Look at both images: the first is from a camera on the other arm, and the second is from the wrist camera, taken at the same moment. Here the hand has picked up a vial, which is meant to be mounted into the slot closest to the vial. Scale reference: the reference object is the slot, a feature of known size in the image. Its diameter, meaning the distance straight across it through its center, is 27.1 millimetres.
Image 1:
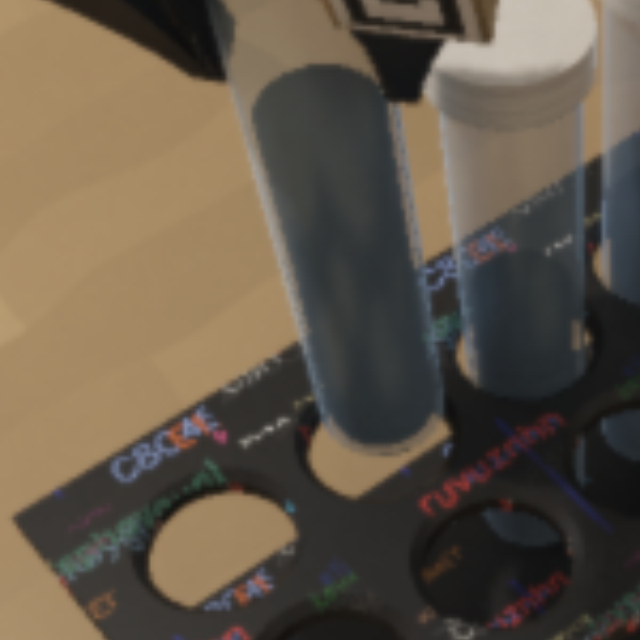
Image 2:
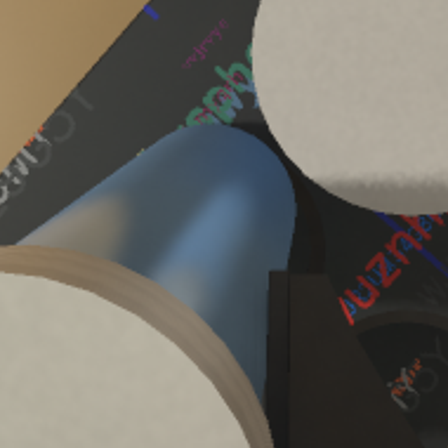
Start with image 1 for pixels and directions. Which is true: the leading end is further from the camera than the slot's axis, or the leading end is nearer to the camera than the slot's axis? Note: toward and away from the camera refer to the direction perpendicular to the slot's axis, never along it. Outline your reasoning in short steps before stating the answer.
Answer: Leading end at (383, 408), slot at (377, 434)
Gap along the axis ≈ 0.4 mm
Pushed straight in, it lands at (383, 410)
Its miss has a component of 22.5 px further from the camera
Scale that way ≈ 4.25 px/mm
Offset = 22.5 / 4.25 = 5.3 mm
=> further

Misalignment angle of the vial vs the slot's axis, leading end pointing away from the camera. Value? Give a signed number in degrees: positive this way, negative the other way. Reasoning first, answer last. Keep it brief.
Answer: If it were straight, the vial would be seen about 38° from end-on
It's seen about 37° from end-on
Its rear end leans 38 - 37 = 1° nearer to the camera, so its leading end points further from the camera
=> 1

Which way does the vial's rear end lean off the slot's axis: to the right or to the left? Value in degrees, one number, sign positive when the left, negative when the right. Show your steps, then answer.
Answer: Leading end at (383, 408)
50 mm back along its center line: (343, 221)
If it were straight, that would be at (345, 215)
The difference has a component of 2.9 px to the left
At about 6.33 px/mm, that's 2.9 / 6.33 = 0.5 mm
Its rear end leans asin(0.5 / 50) = 1° that way, so its leading end points to the right
=> 1
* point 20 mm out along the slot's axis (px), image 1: (363, 365)
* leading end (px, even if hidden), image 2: (210, 208)
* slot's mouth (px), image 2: (210, 249)
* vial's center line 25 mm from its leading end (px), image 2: (193, 235)
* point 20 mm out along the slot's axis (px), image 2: (197, 270)
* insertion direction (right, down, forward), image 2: [0.10, -0.03, 0.99]
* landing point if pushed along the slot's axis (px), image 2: (210, 207)

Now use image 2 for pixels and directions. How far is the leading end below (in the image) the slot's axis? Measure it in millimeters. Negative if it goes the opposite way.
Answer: -5.7
